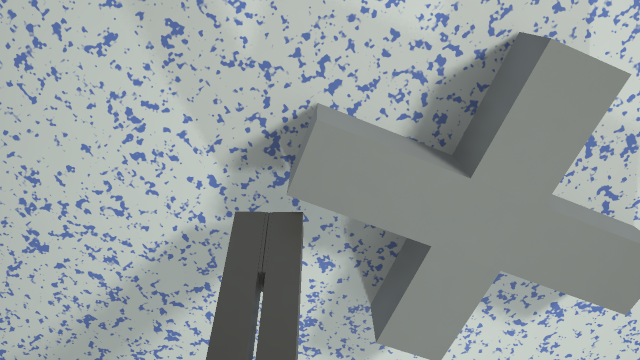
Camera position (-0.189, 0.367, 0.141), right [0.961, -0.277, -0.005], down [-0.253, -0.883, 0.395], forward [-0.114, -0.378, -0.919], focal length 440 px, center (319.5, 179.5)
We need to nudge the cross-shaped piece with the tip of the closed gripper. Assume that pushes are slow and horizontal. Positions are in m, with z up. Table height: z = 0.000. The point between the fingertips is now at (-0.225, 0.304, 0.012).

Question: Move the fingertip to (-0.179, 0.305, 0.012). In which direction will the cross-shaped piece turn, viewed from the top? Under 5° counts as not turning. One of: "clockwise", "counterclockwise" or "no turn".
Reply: clockwise
